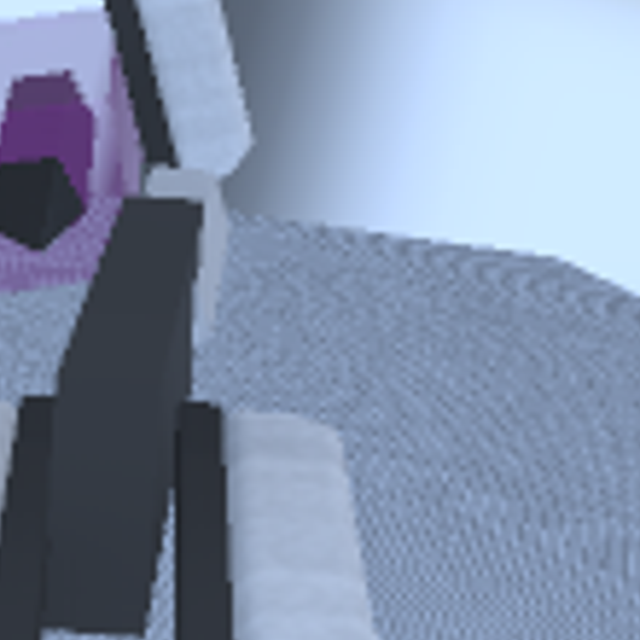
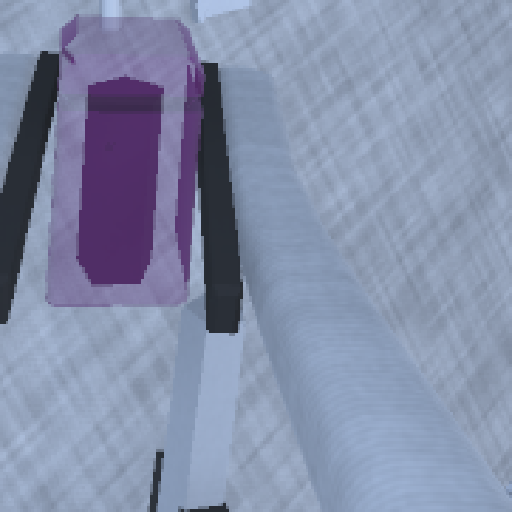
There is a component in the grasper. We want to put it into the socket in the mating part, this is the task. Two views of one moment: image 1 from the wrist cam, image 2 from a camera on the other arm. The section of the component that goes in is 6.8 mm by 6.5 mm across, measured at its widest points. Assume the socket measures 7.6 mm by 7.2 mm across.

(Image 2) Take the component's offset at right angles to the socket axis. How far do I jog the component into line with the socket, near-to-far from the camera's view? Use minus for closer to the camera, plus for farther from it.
-1.4 mm

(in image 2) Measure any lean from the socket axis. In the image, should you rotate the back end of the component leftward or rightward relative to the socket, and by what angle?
Rightward, 3°

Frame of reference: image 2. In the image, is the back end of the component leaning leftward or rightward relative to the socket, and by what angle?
Leftward, 3°

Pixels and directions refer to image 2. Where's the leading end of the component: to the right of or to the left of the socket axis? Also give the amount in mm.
10.7 mm right

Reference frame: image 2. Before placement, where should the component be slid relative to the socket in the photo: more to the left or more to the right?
It should be slid more to the left.

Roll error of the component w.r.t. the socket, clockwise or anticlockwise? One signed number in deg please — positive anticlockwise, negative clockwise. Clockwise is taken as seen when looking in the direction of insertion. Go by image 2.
-12

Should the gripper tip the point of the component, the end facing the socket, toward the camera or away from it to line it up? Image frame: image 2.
Toward the camera

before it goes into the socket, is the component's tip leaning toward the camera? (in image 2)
no
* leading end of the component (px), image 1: (181, 207)
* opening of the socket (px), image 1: (31, 202)
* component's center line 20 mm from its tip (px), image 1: (155, 306)
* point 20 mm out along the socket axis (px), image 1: (8, 332)
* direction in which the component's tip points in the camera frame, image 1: [0.04, -0.15, 0.99]
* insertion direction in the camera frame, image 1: [-0.04, -0.26, 0.96]
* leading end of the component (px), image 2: (216, 309)
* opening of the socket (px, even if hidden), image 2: (114, 265)
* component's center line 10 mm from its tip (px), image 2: (204, 406)
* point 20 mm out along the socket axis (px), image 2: (102, 446)
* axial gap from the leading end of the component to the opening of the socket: 4.9 mm
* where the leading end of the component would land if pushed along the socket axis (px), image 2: (220, 264)
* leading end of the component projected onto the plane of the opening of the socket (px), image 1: (181, 180)

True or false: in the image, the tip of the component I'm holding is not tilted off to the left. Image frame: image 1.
True

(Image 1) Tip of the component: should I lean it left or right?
Left.

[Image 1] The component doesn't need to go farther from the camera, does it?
Yes, it does.

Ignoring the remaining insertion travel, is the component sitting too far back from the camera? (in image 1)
No.
